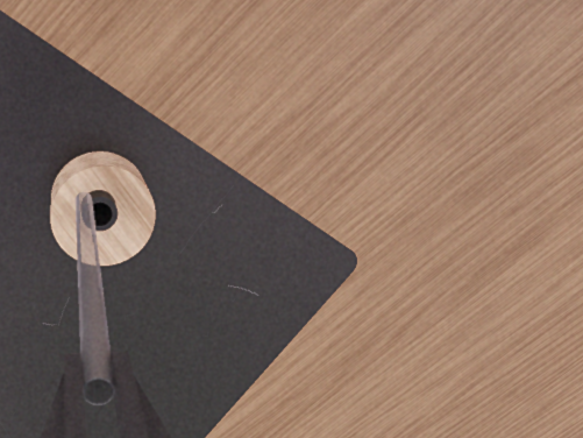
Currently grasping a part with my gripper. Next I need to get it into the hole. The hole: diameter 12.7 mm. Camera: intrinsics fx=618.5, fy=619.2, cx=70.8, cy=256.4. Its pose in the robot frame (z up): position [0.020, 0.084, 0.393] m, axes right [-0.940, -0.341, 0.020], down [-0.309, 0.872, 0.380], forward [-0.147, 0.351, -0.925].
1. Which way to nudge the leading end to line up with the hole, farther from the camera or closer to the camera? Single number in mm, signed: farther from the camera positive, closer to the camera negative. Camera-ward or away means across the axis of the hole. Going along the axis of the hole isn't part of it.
11.4
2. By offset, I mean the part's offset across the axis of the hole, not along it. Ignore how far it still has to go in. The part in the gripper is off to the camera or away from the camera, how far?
To the camera, 11.4 mm.
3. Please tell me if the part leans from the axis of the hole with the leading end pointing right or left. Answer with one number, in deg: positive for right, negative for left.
0.9
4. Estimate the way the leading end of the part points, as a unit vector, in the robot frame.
[-0.01, -0.01, -1.00]
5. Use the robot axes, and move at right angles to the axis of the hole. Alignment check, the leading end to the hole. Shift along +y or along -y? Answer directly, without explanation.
+y
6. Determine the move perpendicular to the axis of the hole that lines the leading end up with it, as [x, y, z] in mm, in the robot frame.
[-11.6, 6.6, 0.0]
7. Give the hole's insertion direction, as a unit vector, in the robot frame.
[0.00, 0.00, -1.00]
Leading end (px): (83, 200)
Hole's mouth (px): (99, 214)
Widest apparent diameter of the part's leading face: 17 px
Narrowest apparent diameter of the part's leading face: 16 px
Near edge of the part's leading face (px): (82, 192)
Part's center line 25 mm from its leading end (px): (84, 216)
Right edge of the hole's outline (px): (112, 212)
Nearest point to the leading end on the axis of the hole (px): (100, 219)
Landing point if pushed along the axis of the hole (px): (82, 195)
